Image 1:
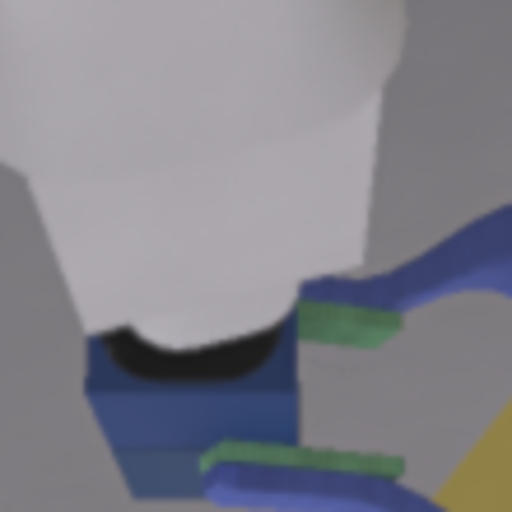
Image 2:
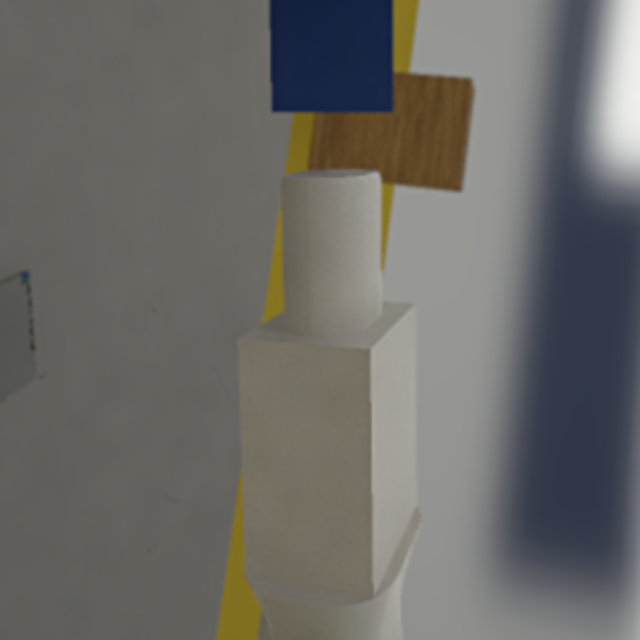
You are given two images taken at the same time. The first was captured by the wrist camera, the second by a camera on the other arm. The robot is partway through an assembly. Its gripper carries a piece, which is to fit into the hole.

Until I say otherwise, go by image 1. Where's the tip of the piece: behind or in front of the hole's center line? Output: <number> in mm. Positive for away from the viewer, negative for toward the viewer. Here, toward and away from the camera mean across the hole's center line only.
0

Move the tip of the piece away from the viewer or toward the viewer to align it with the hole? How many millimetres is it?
0 mm

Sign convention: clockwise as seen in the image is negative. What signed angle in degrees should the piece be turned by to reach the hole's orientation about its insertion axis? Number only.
-15

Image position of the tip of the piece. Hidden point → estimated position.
(211, 286)

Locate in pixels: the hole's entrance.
(190, 322)

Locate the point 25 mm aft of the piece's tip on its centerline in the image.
(197, 190)

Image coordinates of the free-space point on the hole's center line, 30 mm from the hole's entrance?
(167, 214)

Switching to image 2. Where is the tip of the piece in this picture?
(332, 173)

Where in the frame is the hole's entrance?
(338, 112)

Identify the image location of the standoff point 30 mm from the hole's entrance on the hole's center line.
(340, 309)

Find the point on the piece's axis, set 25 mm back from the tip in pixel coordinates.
(334, 339)

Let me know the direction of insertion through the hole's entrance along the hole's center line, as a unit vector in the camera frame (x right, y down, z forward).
[0.00, -0.99, -0.12]

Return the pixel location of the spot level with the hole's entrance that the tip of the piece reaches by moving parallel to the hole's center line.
(331, 112)

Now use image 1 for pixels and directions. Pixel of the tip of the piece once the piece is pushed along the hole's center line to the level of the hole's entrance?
(216, 314)
